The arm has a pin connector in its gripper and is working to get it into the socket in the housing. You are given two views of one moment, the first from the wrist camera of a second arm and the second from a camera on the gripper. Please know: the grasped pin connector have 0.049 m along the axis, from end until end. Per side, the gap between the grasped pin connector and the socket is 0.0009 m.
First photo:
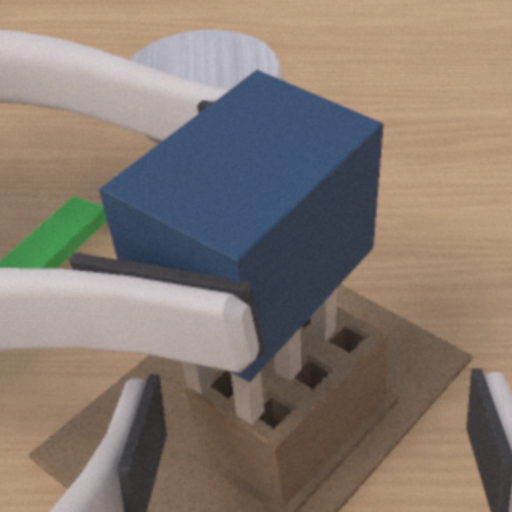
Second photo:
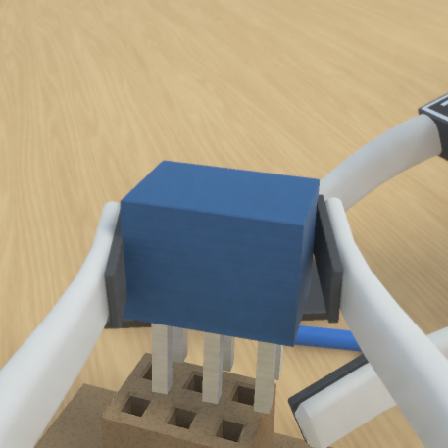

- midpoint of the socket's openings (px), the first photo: (288, 359)
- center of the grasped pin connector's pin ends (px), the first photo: (263, 357)
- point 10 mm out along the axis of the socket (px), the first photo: (284, 326)
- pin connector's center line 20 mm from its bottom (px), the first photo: (258, 287)
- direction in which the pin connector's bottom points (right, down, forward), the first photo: [-0.04, 0.62, 0.78]
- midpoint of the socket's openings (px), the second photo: (191, 398)
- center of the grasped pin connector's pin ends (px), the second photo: (218, 381)
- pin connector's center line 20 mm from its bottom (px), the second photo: (221, 308)
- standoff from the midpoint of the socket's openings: 0.73 cm
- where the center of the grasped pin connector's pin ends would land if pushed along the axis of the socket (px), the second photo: (218, 404)
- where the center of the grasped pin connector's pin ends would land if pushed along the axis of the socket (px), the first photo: (266, 380)
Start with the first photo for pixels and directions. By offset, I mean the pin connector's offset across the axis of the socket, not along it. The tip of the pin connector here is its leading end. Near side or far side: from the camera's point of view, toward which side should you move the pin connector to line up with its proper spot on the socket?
Far side
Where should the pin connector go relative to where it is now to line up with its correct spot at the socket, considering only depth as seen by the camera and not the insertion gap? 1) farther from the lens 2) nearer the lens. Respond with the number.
1
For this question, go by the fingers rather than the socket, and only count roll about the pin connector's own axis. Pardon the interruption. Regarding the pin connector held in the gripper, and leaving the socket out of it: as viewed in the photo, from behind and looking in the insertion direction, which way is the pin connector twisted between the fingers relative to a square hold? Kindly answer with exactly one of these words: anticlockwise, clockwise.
clockwise
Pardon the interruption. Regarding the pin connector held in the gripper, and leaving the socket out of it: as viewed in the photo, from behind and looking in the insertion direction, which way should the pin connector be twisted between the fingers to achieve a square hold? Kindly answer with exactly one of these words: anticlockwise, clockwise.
anticlockwise
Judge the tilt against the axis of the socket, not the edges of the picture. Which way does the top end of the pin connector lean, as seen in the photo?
Right
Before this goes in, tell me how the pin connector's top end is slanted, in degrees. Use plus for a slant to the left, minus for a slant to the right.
-3°
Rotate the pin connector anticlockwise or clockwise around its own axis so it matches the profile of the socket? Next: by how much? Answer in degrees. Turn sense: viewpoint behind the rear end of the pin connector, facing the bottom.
5 deg clockwise
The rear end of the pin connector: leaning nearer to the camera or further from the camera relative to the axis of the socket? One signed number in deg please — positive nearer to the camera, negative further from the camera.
3
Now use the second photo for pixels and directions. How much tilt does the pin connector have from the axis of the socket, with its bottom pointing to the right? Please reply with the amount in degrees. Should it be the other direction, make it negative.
-1
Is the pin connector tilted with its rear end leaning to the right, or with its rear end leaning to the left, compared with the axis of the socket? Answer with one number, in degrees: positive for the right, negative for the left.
1
